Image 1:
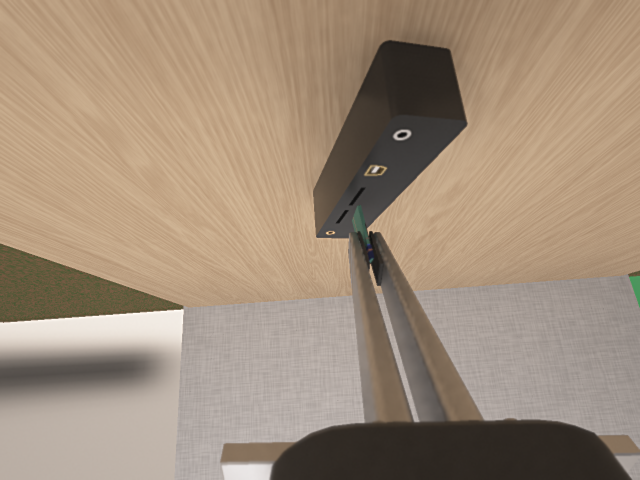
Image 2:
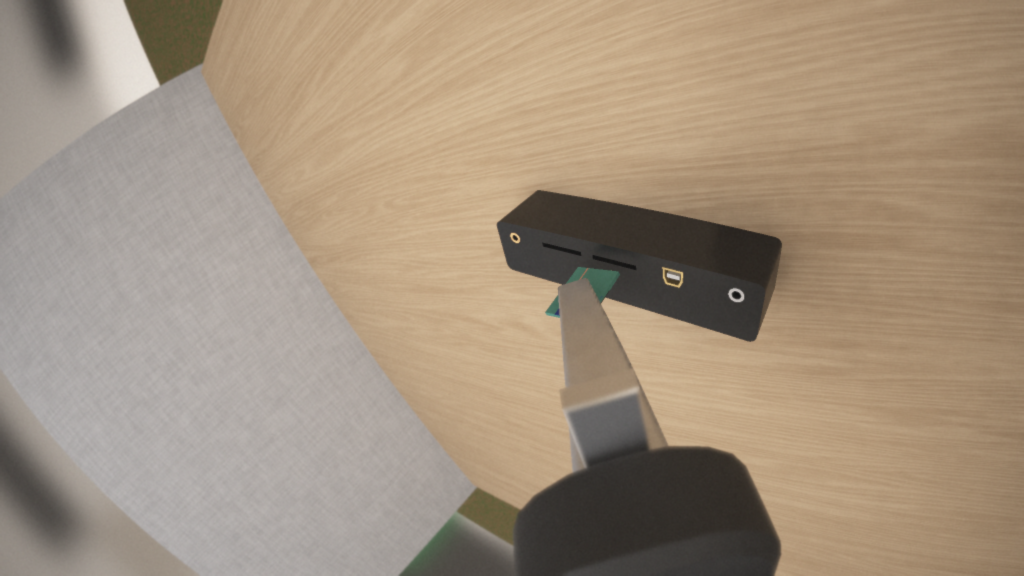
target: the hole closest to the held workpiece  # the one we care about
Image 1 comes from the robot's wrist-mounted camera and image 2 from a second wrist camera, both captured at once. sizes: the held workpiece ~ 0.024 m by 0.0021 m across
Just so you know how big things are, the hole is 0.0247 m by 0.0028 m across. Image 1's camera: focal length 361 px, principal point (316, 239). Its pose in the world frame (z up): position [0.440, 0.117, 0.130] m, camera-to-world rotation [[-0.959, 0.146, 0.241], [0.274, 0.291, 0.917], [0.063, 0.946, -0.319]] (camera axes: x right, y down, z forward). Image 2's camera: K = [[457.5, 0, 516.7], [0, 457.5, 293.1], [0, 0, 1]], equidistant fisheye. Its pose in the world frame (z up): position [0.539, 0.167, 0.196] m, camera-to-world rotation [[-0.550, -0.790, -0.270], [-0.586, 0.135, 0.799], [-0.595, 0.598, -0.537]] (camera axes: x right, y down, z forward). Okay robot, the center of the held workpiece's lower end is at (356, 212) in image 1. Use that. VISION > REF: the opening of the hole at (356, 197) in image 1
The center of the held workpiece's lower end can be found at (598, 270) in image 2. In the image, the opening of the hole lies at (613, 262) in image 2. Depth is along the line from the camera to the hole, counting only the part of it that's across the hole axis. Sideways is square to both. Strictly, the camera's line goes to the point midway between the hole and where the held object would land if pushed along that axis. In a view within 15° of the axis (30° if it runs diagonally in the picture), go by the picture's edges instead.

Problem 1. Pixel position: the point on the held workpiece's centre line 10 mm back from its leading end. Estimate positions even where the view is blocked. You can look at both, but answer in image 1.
(360, 228)

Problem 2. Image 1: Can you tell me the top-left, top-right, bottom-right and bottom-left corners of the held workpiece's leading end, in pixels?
(357, 205), (360, 204), (355, 219), (351, 220)

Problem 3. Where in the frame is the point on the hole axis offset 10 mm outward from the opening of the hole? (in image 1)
(358, 212)

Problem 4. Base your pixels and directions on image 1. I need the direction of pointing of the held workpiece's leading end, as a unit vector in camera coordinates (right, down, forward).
[-0.20, -0.94, 0.29]

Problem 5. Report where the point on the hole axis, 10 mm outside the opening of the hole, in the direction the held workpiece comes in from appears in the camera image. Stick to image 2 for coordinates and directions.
(604, 273)

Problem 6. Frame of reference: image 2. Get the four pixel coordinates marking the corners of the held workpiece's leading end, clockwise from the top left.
(578, 266), (618, 271), (620, 274), (579, 269)

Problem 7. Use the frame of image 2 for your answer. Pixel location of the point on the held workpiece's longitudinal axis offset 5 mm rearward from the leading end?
(593, 277)

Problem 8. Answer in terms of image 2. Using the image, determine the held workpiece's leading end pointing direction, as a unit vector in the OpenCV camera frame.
[0.56, -0.70, 0.45]

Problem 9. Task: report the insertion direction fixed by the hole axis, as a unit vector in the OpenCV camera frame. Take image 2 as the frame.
[0.60, -0.60, 0.54]

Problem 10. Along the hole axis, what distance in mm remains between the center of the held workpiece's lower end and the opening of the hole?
8.6 mm

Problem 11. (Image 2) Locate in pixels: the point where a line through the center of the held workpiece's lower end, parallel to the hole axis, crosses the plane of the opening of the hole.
(606, 260)

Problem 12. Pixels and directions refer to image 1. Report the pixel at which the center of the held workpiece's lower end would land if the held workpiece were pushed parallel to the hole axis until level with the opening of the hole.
(354, 199)

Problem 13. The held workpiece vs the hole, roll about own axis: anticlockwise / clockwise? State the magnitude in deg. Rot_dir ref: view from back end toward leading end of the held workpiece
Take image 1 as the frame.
Anticlockwise, 11°

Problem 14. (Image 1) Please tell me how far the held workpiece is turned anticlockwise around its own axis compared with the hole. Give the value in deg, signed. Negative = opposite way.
11

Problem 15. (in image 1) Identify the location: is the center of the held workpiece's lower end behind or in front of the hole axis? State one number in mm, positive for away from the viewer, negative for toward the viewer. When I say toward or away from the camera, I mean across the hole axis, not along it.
3.8

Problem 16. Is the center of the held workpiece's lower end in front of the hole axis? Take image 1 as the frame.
No

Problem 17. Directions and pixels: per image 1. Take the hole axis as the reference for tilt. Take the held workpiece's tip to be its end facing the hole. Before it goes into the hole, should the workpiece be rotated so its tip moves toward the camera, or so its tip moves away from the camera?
It should be rotated so its tip moves away from the camera.

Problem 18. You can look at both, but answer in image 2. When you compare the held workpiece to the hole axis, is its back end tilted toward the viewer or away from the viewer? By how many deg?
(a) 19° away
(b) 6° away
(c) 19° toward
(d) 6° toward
b

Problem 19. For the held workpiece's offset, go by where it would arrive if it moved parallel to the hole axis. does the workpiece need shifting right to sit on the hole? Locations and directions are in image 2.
yes

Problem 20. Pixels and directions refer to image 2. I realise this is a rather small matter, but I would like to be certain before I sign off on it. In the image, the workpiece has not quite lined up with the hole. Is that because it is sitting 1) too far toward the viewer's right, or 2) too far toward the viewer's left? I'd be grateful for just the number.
2
